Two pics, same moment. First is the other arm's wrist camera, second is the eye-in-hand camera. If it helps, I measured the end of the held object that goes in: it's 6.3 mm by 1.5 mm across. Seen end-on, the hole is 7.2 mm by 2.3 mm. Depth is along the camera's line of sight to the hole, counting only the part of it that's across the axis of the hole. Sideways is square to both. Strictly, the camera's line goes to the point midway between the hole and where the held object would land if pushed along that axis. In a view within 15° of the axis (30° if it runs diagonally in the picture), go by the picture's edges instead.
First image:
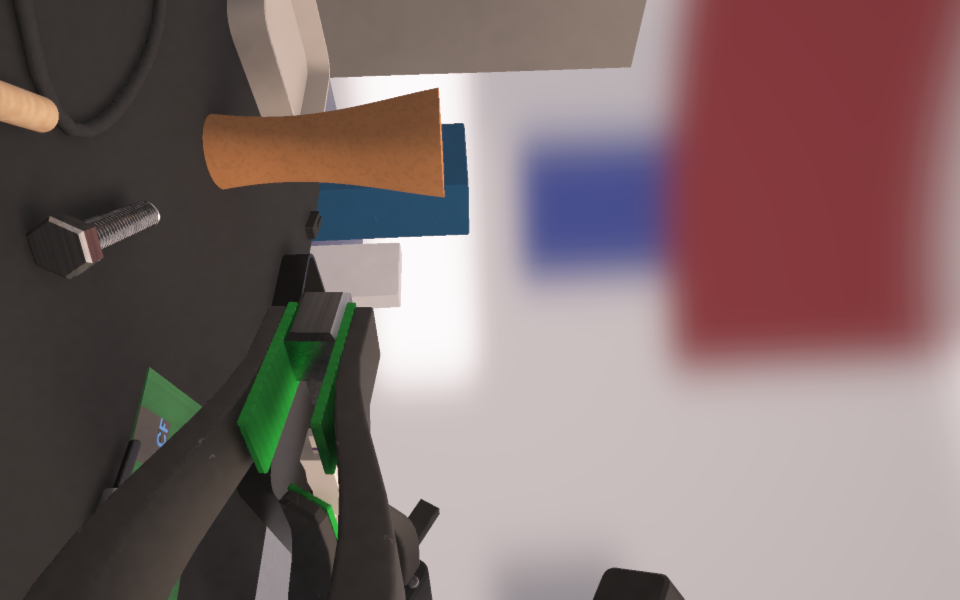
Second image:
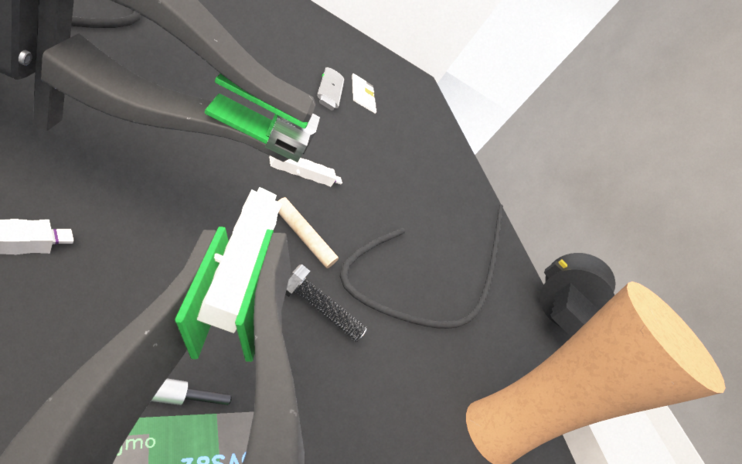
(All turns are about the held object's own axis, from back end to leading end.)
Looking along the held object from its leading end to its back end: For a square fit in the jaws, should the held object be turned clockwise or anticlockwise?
Clockwise
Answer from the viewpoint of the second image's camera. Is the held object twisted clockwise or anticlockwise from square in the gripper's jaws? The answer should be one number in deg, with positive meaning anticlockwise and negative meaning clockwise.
-29
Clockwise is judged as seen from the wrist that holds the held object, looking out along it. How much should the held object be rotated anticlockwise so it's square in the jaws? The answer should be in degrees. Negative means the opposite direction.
29
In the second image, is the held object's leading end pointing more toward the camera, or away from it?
Away
